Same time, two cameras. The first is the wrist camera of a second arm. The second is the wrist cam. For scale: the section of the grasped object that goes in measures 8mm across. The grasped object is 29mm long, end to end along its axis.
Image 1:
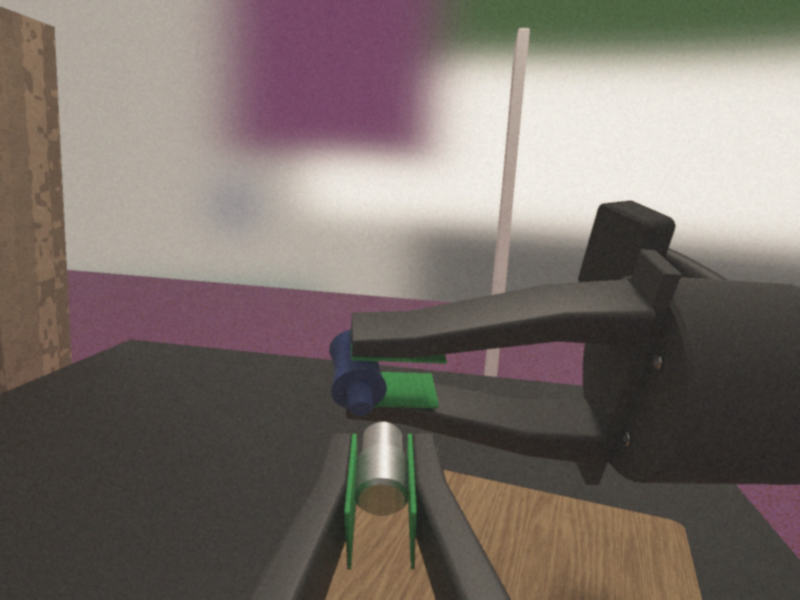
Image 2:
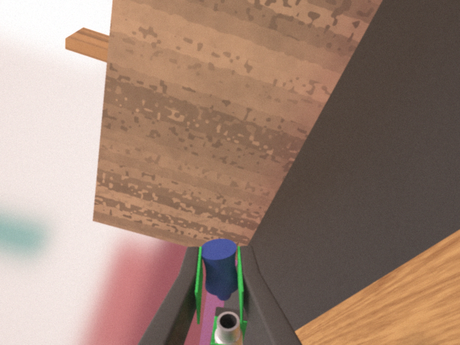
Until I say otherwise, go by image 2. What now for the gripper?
Tilt the grasped object's tail end 4° to the right and 7° nearer to the camera, pivoting on its tip. Shift the grasped object 2 mm to the right and 7 mm nearer to the camera. Then push it straight in.
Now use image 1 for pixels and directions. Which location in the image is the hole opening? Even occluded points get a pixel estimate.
(382, 437)
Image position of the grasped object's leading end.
(361, 408)
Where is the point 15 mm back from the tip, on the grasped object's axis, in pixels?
(357, 376)
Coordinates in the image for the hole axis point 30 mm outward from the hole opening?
(383, 376)
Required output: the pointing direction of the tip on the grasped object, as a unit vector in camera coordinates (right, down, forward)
[0.12, 0.58, -0.81]
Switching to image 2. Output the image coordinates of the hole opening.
(228, 321)
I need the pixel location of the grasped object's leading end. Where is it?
(224, 296)
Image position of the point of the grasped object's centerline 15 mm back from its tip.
(221, 272)
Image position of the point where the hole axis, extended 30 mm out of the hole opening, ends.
(227, 278)
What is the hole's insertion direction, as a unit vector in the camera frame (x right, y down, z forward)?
[0.02, 0.89, 0.46]
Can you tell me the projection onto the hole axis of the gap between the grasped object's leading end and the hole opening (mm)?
10
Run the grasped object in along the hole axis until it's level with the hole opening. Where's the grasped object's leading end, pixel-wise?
(224, 309)
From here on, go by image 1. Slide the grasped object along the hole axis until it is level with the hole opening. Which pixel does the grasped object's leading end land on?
(359, 431)
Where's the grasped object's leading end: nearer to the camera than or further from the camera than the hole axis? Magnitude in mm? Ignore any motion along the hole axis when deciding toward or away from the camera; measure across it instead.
2 mm nearer
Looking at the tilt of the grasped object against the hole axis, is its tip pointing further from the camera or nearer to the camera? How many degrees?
5° further
